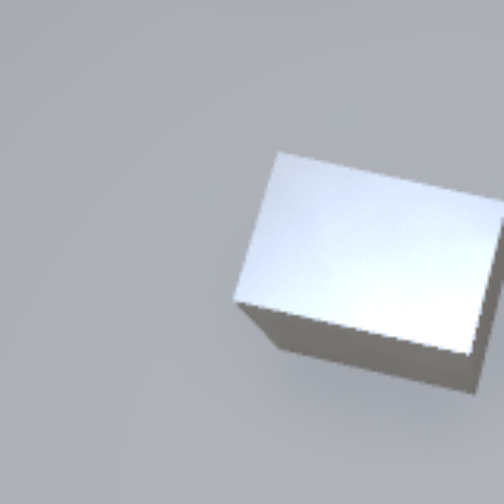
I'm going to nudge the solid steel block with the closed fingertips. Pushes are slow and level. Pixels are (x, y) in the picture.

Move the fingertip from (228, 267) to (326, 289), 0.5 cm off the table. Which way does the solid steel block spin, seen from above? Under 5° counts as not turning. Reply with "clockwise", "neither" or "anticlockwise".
neither
